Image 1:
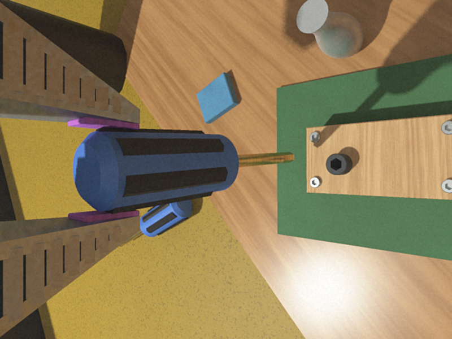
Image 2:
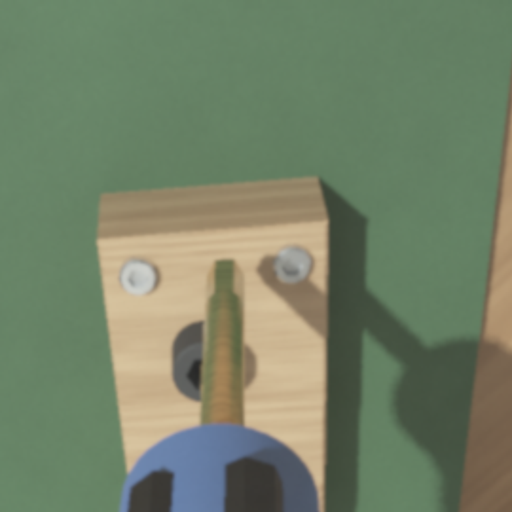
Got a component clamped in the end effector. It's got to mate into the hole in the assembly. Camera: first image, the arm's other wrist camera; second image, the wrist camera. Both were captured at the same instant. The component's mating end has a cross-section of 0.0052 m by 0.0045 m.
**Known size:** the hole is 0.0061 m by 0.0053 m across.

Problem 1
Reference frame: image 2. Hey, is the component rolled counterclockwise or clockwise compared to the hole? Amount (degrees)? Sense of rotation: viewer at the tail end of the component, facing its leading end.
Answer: 0°

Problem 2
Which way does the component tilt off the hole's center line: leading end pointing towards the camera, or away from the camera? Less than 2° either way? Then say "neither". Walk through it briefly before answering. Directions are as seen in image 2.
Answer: Leading end at (225, 273)
50 mm back along its center line: (220, 487)
If it were straight, that would be at (245, 486)
The difference has a component of 0.1 px towards the camera
At about 7.65 px/mm, that's 0.1 / 7.65 = 0.0 mm
Its tail end leans asin(0.0 / 50) = 0° that way
Answer: neither

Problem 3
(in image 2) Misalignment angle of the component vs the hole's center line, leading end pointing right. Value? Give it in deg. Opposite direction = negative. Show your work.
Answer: Leading end at (225, 273)
50 mm back along its center line: (220, 487)
If it were straight, that would be at (245, 486)
The difference has a component of 24.9 px left
At about 9.23 px/mm, that's 24.9 / 9.23 = 2.7 mm
Its tail end leans asin(2.7 / 50) = 3° that way, so its leading end points right
Answer: 3

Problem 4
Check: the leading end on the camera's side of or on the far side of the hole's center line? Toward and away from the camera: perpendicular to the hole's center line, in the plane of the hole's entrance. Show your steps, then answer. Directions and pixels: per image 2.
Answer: Image 2: leading end at (225, 273), hole at (205, 374)
Image 1: leading end at (290, 157), hole at (335, 164)
Let g be the gap along the axis, d the offset away from image 2's camera, and s the offset to the right in image 2
s ≈ 4.0 mm
In image 2 it looks -13.1 mm out along the axis: 0.5 g + 0.87 d - 0.02 s = -13.1
In image 1 it looks 21.3 mm out along the axis: 0.38 g - 0.93 d + 0.02 s = 21.3
Solving: g = 8.0 mm, d = -19.6 mm
Answer: Camera's side
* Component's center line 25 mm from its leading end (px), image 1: (261, 159)
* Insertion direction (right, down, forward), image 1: [0.66, -0.01, 0.75]
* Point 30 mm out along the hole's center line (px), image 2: (212, 488)
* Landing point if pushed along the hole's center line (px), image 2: (222, 248)
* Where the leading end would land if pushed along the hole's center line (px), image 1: (298, 157)

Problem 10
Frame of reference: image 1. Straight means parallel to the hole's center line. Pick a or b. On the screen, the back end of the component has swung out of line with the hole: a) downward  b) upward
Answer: a

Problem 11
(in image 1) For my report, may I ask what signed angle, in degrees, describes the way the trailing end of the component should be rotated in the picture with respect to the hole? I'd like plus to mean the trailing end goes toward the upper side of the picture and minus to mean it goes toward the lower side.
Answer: +3°
